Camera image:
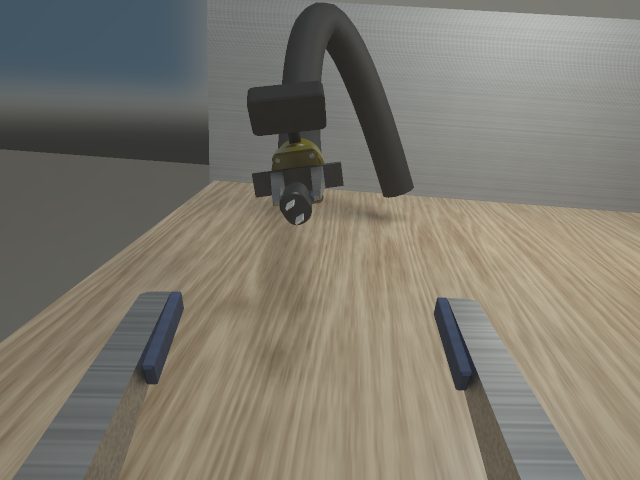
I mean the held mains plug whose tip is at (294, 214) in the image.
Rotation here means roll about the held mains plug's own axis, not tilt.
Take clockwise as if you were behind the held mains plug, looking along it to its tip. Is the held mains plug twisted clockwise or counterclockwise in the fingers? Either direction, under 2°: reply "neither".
Clockwise
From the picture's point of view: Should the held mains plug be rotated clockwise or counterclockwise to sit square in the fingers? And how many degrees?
Clockwise, 25°
